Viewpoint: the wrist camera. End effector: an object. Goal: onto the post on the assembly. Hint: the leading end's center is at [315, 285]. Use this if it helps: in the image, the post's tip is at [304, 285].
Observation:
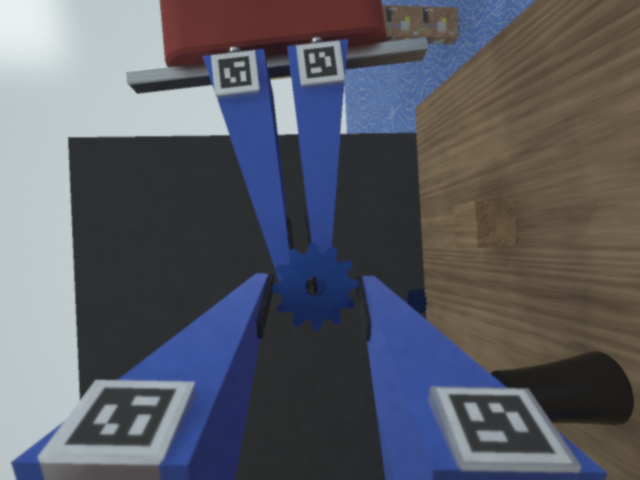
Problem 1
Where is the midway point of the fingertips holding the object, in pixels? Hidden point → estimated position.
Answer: [315, 282]
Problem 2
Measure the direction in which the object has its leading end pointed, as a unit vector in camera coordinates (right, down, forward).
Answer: [-0.01, 0.08, 1.00]
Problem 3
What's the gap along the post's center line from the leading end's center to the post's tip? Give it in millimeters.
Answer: Unclear from nearly end-on: roughly 0 to 4 mm. A side view would settle it.
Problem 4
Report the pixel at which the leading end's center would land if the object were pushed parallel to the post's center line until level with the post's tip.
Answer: [315, 285]
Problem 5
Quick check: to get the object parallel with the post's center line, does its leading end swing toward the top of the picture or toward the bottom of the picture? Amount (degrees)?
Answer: 0 deg
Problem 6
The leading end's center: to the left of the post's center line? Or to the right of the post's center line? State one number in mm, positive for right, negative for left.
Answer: 4
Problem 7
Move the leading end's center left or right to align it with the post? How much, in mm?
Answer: left, 4 mm
